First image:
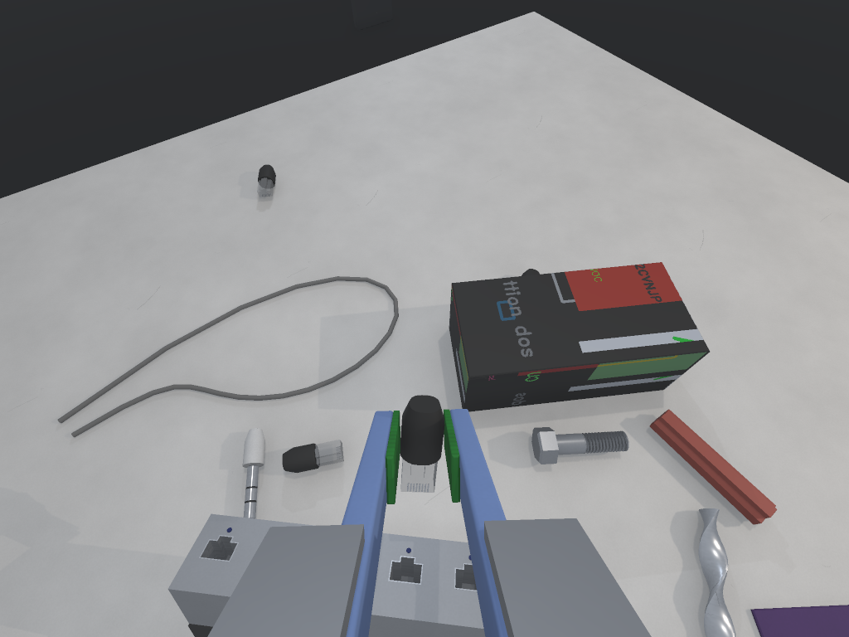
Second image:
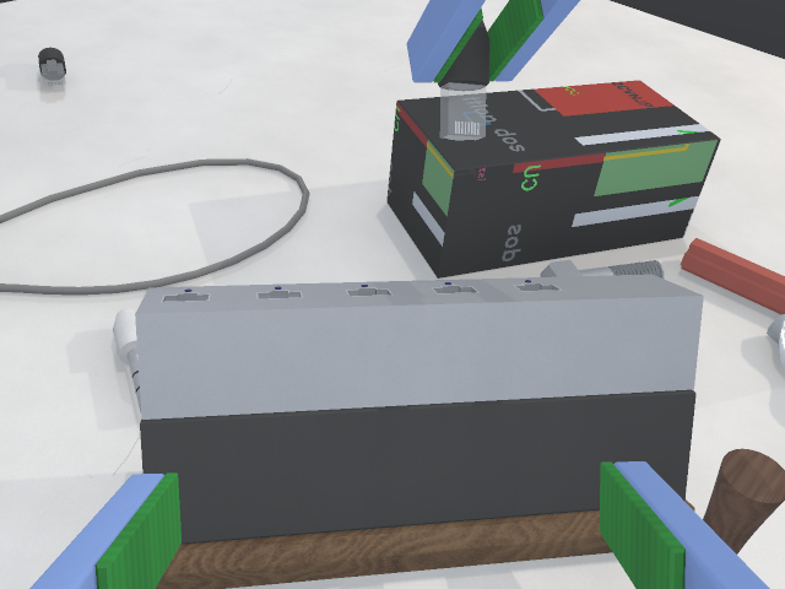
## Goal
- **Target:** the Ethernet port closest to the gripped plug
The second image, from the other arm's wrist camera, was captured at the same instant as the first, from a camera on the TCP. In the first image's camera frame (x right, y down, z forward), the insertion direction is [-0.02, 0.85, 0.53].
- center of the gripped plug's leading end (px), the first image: (417, 485)
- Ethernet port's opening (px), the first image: (405, 572)
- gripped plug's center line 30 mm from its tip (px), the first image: (423, 414)
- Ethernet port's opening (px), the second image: (454, 290)
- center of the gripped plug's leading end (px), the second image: (462, 137)
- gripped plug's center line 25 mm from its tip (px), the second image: (463, 51)
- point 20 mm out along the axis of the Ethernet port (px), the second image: (457, 222)
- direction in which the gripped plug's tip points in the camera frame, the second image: [-0.01, 1.00, 0.03]
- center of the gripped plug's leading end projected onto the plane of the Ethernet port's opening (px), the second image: (457, 284)
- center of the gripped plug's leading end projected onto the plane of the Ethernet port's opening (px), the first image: (415, 553)
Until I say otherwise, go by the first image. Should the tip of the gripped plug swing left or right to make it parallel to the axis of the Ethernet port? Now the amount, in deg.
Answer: right, 3.2°
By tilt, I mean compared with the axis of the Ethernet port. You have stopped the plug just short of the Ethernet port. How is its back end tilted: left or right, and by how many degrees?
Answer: Right, 3.2°
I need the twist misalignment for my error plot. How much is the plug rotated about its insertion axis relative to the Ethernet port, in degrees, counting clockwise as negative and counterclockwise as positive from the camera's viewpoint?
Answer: 7.1°
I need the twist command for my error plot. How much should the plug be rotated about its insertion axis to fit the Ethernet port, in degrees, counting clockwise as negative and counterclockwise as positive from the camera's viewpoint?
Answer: -7.1°
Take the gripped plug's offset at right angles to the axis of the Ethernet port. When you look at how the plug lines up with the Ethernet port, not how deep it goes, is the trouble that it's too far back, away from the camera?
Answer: Yes
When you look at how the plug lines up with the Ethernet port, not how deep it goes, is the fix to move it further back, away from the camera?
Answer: No
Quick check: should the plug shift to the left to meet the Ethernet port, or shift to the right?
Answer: It should shift to the left.
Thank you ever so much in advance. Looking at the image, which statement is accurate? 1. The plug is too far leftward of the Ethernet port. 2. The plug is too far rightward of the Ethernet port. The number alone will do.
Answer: 2
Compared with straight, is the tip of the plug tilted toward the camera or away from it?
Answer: The tip is tilted 10.6° toward the camera.
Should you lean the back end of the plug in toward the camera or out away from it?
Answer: toward
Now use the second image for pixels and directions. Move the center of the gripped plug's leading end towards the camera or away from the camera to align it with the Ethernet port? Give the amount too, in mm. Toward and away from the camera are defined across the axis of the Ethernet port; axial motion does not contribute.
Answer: towards, 8.3 mm
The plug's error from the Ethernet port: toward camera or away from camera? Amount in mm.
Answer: Away from camera, 8.3 mm.
